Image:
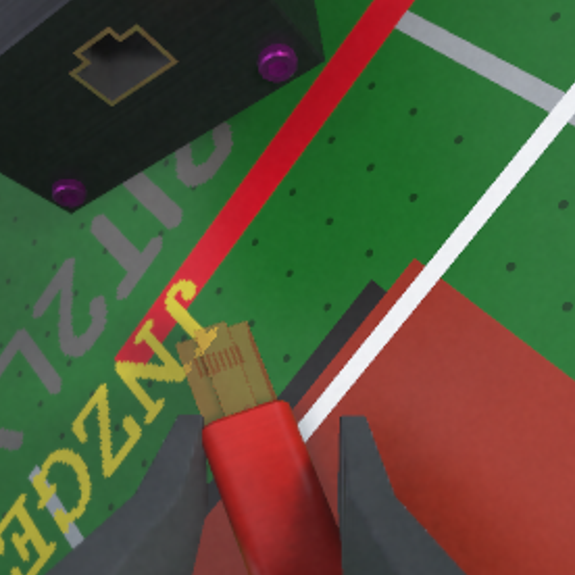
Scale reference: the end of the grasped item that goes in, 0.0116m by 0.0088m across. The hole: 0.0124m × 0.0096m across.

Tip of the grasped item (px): (212, 340)
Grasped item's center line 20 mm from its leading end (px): (255, 453)
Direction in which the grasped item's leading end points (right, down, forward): [-0.35, -0.90, 0.26]
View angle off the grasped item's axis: 65 degrees
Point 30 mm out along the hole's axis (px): (137, 239)
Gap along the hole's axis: 37.1 mm
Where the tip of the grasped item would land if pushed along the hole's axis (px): (191, 147)

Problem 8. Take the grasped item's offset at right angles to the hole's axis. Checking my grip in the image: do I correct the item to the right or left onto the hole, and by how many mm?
Left, 9.5 mm

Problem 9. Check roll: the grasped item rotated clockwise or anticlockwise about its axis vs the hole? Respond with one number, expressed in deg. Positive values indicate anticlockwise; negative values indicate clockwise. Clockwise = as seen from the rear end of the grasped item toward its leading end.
-33

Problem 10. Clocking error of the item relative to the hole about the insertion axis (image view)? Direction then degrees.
CW 33 deg

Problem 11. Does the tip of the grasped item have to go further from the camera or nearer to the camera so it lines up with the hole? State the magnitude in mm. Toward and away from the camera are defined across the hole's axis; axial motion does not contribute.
17.9 mm nearer

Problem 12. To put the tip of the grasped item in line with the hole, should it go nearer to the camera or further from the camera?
Nearer

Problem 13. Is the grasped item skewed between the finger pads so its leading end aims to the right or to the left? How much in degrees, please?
21 degrees left
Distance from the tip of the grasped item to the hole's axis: 20.3 mm
